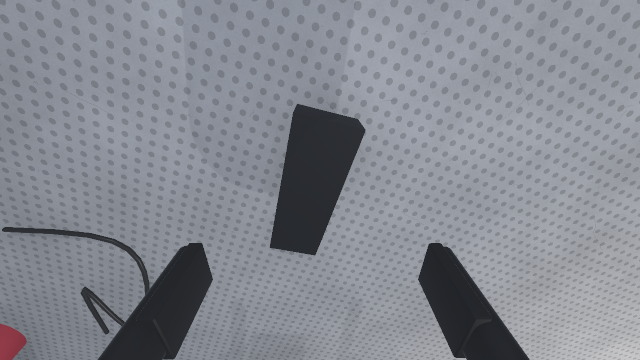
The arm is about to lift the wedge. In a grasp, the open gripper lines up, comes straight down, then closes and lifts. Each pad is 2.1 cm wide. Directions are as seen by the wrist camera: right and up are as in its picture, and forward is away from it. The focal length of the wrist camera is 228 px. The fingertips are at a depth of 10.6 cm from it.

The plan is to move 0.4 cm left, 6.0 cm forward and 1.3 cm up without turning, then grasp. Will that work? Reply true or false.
false

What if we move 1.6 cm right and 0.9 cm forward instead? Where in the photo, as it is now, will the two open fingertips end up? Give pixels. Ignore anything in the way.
(249, 255) and (445, 255)

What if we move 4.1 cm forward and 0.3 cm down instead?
(239, 243) and (394, 243)

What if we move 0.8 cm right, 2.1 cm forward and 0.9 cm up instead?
(240, 232) and (419, 232)

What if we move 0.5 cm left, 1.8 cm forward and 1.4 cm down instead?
(215, 275) and (398, 275)
